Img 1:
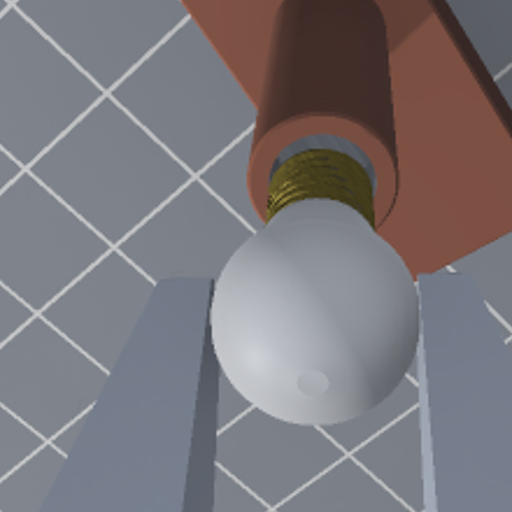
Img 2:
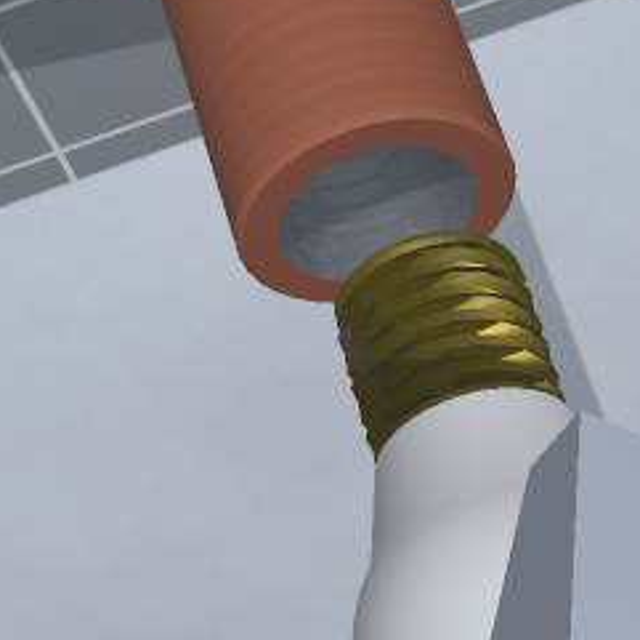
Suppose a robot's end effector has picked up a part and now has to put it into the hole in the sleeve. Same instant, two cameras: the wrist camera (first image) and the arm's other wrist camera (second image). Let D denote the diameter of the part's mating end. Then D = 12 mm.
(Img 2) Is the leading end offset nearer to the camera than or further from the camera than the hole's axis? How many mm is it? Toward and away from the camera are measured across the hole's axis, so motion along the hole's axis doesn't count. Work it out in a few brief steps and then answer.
Img 2: leading end at (426, 290), hole at (378, 215)
Img 1: leading end at (321, 193), hole at (322, 183)
Let g be the gap along the axis, d the offset away from img 2's camera, and s the offset to the right in img 2
s ≈ 1.2 mm
In img 2 it looks 5.2 mm out along the axis: 0.8 g + 0.6 d = 5.2
In img 1 it looks 1.1 mm out along the axis: 0.43 g - 0.63 d - 0.64 s = 1.1
Solving: g = 5.8 mm, d = 1.0 mm
=> Further, 1.0 mm
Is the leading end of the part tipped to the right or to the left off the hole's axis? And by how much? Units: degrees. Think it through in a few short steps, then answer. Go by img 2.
Leading end at (426, 290)
10 mm back along its center line: (467, 423)
If it were straight, that would be at (474, 425)
The difference has a component of 5.6 px to the left
At about 17.21 px/mm, that's 5.6 / 17.21 = 0.3 mm
Its back end leans asin(0.3 / 10) = 2° that way, so its leading end points to the right
=> Right, 2 degrees
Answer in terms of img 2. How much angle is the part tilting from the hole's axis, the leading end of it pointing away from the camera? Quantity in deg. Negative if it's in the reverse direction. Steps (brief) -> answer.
Leading end at (426, 290)
10 mm back along its center line: (467, 423)
If it were straight, that would be at (474, 425)
The difference has a component of 2.9 px nearer to the camera
At about 8.91 px/mm, that's 2.9 / 8.91 = 0.3 mm
Its back end leans asin(0.3 / 10) = 2° that way, so its leading end points further from the camera
=> 2
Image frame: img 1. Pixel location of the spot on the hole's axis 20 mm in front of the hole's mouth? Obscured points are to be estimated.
(319, 268)
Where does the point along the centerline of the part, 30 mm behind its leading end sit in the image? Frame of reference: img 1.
(314, 351)
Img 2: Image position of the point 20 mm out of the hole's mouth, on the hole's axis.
(472, 484)
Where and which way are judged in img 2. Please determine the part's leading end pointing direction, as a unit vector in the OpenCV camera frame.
[-0.26, -0.81, 0.52]
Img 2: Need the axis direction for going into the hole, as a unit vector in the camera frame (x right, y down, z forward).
[-0.30, -0.82, 0.49]
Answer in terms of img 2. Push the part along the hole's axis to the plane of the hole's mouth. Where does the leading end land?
(400, 218)
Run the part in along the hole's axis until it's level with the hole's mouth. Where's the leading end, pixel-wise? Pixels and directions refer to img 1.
(322, 171)
